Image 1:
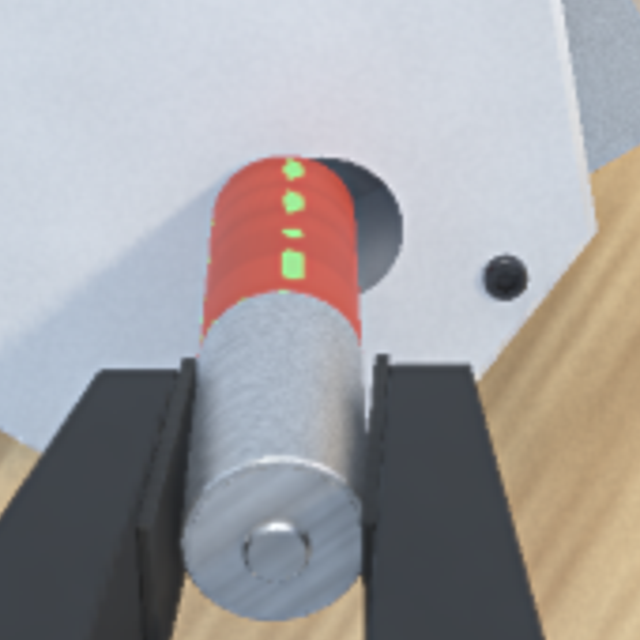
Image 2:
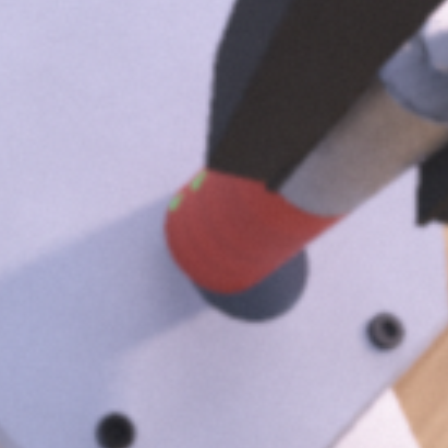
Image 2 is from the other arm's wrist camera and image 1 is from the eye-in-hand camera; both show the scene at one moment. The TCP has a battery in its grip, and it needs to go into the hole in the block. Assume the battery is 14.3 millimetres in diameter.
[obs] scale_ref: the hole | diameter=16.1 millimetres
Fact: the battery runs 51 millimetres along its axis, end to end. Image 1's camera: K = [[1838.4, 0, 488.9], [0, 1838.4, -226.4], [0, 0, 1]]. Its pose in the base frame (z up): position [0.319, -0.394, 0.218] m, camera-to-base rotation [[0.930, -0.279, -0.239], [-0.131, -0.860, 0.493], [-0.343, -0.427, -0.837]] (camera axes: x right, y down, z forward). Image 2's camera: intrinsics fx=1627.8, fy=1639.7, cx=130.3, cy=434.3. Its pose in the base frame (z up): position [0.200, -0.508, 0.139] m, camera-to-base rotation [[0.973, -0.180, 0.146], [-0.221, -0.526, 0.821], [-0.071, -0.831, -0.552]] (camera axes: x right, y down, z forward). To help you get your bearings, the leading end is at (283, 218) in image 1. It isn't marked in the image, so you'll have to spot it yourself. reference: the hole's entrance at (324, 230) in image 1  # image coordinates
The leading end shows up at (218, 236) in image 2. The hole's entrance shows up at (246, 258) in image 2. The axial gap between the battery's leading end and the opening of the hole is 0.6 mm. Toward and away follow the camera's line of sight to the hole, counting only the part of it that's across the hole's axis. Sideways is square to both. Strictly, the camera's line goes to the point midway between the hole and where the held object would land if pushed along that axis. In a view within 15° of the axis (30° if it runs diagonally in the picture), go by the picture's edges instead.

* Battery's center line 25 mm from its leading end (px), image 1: (280, 356)
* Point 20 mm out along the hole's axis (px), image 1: (313, 333)
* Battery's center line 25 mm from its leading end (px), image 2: (314, 155)
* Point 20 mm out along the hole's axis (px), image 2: (314, 191)
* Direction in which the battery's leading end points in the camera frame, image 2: [-0.35, 0.22, 0.91]
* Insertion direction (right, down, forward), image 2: [-0.30, 0.27, 0.92]
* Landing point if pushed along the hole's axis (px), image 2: (216, 237)
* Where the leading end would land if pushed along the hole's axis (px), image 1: (283, 215)
